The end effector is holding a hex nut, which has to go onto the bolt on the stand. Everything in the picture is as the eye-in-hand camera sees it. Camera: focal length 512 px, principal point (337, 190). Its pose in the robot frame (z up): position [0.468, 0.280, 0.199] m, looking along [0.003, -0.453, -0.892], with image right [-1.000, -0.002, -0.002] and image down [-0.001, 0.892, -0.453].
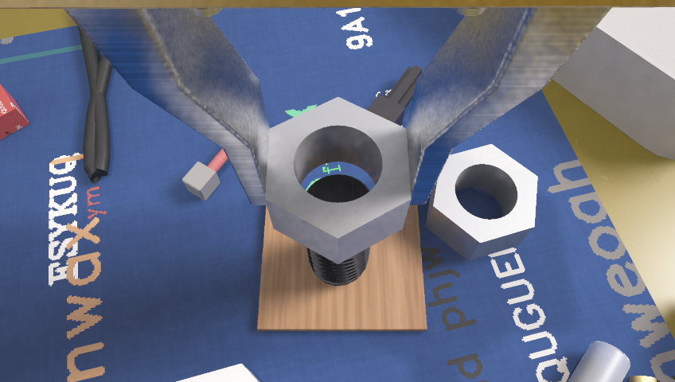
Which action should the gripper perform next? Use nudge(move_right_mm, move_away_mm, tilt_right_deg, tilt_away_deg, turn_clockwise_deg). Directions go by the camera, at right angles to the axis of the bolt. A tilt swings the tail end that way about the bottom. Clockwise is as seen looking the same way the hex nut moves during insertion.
nudge(0.1, -1.0, 0, 0, 0)

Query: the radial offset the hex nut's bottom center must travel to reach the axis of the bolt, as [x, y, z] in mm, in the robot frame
[-0.1, 1.0, 0.0]

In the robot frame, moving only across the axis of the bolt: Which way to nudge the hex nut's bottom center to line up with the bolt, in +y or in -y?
+y

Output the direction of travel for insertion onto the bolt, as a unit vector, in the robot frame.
[0.00, 0.00, -1.00]

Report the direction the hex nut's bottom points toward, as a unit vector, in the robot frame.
[0.00, 0.00, -1.00]

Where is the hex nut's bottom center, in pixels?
(338, 195)

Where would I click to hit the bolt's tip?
(338, 205)

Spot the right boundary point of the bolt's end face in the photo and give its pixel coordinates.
(372, 205)

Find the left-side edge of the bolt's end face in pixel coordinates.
(303, 205)

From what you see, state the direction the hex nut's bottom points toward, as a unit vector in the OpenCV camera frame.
[0.00, 0.45, 0.89]

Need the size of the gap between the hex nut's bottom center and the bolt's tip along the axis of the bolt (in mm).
5 mm

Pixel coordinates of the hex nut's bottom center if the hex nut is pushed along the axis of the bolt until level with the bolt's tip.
(338, 202)

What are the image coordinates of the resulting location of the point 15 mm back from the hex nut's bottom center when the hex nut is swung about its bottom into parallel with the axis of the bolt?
(338, 172)

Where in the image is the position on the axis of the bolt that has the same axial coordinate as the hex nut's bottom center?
(338, 198)
